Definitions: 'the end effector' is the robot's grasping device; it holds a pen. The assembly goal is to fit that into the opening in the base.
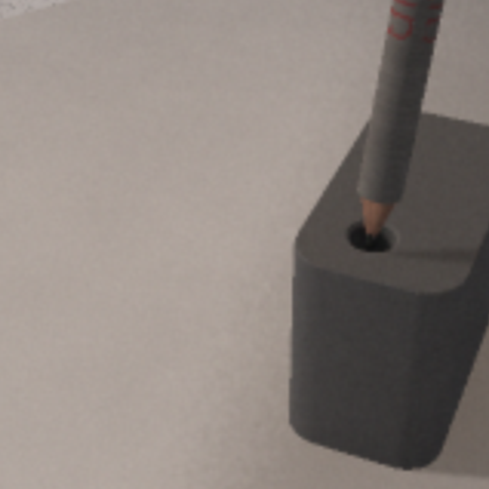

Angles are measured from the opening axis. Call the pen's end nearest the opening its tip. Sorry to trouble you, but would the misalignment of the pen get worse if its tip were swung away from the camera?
No
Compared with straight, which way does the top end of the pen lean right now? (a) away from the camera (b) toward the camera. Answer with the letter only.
a
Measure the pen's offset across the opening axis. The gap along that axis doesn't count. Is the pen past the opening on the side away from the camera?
No
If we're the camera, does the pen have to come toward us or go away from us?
away from us
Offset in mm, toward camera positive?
5.1 mm
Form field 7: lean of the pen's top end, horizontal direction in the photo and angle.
Right, 5°
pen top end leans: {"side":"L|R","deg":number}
{"side":"R","deg":5}
